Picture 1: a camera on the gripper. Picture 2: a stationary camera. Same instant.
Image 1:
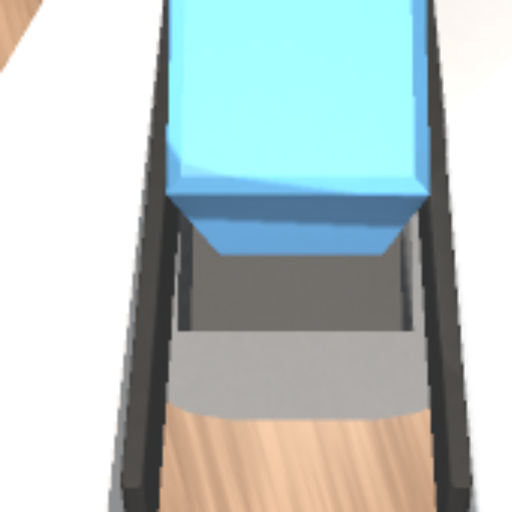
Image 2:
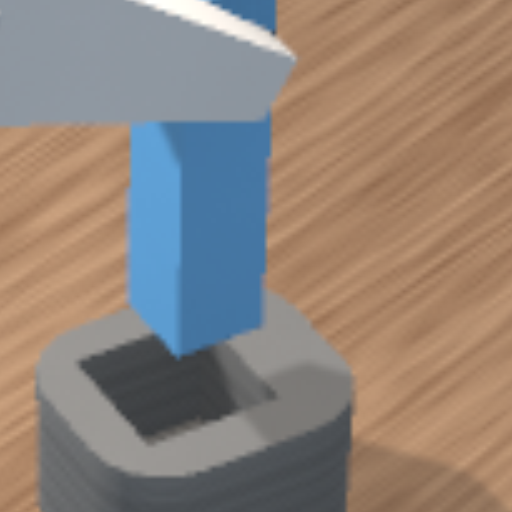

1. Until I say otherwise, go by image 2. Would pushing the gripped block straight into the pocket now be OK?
Yes. It's lined up and straight, so guide it straight in.
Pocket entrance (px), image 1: x=295, y=211
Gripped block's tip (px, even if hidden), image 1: x=301, y=172
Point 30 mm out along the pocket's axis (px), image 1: x=293, y=180
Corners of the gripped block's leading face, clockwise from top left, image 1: x=231, y=101, x=370, y=101, x=372, y=244, x=229, y=244
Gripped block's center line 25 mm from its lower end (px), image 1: x=300, y=137
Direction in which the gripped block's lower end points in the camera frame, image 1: [0.00, 0.29, 0.96]
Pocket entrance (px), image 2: x=176, y=379
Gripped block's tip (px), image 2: x=194, y=319
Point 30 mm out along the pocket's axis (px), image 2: x=179, y=209
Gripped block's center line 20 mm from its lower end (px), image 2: x=197, y=204
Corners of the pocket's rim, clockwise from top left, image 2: x=75, y=361, x=202, y=315, x=278, y=397, x=148, y=446
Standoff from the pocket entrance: 10.3 mm
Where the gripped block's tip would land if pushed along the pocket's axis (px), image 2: x=193, y=376
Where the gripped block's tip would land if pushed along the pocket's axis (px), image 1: x=301, y=183
